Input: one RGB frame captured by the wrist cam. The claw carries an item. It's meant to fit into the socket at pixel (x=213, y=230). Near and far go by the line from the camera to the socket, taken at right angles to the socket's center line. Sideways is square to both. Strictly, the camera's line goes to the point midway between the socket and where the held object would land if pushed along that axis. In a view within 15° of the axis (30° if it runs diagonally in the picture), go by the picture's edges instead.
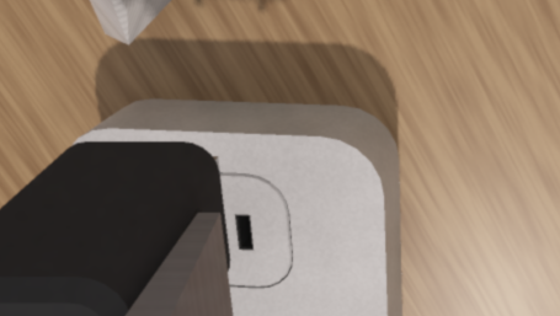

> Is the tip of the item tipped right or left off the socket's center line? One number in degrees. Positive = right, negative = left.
-5
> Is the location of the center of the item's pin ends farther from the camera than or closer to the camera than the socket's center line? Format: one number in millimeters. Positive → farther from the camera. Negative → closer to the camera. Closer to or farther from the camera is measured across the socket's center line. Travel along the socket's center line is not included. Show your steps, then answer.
Tip at (179, 172), socket at (213, 230)
Gap along the axis ≈ 16.1 mm
Pushed straight in, it lands at (213, 140)
Its miss has a component of 68.3 px closer to the camera
Scale that way ≈ 4.41 px/mm
Offset = 68.3 / 4.41 = 15.5 mm
So: -15.5
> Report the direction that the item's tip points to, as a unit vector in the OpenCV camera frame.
[0.00, -0.43, 0.90]
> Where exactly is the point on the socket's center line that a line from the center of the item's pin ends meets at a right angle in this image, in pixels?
(182, 269)
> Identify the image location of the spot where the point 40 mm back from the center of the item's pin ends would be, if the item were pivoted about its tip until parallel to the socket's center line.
(58, 288)
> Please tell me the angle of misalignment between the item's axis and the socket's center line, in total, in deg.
6°
